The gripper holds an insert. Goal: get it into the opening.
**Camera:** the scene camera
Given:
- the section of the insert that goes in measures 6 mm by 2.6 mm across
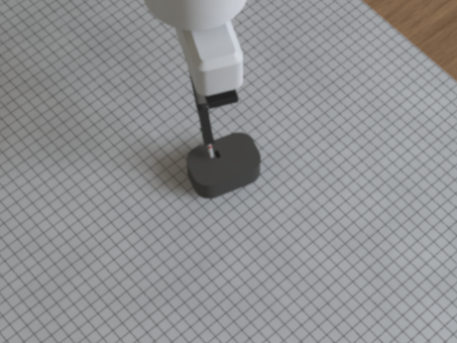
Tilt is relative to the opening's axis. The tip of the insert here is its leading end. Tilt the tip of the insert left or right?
Left
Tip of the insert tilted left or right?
Right
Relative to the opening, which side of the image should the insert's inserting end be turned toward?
Left
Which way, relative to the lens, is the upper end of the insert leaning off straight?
Away from the lens
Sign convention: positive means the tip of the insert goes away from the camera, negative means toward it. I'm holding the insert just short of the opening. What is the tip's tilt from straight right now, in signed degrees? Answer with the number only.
-12
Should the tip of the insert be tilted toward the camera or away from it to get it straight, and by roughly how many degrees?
Away from the camera, 12°
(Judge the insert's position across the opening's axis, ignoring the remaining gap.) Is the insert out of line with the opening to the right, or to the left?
left
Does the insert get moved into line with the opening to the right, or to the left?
right
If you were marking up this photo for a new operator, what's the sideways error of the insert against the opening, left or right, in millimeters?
Left, 4.5 mm
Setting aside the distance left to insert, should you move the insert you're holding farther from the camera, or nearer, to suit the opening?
Farther
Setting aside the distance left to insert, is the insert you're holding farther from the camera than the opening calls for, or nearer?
Nearer
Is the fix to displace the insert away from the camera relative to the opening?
Yes
